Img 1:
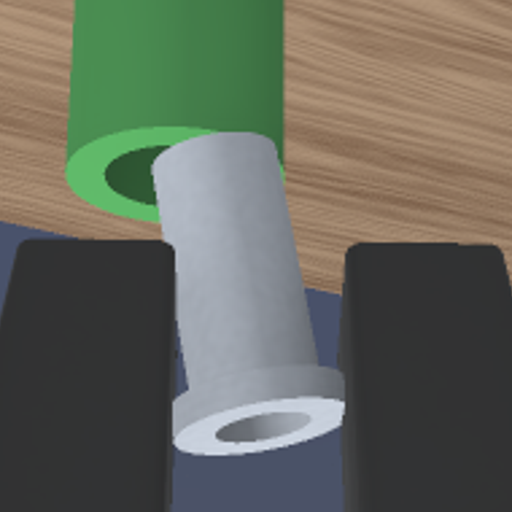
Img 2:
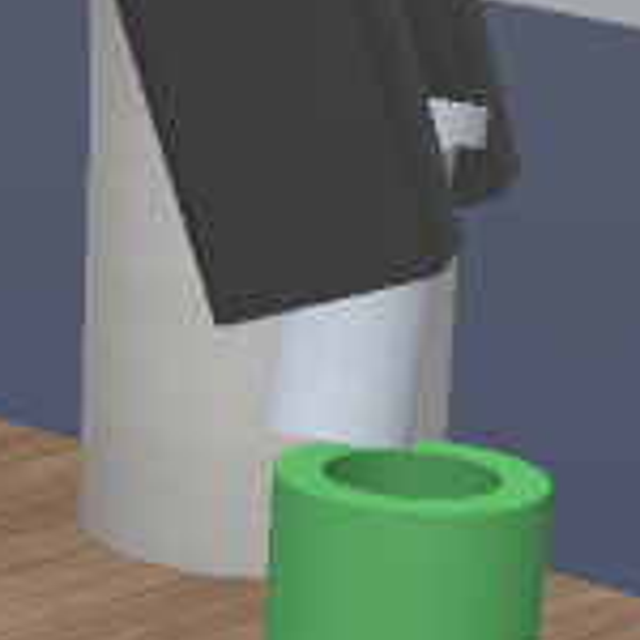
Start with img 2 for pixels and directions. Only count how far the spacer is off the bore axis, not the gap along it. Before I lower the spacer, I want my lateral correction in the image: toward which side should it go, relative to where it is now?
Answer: The right.

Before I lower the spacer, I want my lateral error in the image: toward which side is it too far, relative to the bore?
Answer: The left.

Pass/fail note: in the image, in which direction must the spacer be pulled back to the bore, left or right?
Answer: Right

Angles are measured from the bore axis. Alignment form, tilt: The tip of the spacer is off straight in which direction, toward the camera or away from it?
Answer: The tip is off straight by 10° toward the camera.

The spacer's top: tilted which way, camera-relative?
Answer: Away from the camera.

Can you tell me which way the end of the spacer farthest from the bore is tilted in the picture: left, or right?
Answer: Right

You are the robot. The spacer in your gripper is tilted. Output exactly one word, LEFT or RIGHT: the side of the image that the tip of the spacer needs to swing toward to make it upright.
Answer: RIGHT

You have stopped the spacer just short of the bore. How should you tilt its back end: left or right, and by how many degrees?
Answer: Left, 4°

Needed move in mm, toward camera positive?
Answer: 3.3 mm

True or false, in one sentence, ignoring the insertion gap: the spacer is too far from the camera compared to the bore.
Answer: True, it is too far from the camera.

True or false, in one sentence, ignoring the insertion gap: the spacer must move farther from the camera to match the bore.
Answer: False, it must not move farther from the camera.
